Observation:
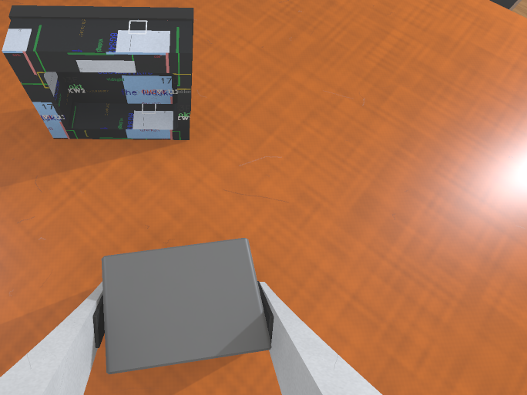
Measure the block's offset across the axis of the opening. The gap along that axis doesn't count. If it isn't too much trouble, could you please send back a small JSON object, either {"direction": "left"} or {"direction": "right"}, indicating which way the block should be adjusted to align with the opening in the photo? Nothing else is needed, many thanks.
{"direction": "left"}
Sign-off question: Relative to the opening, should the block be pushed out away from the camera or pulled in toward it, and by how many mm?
In toward the camera, 6 mm
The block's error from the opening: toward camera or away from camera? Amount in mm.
Away from camera, 6 mm.
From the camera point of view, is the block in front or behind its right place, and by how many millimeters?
Behind, 6 mm
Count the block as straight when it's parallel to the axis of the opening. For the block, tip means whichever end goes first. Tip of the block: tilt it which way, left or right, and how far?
8° to the right
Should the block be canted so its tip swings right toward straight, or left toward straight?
Right
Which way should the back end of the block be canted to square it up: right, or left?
It should be canted left.
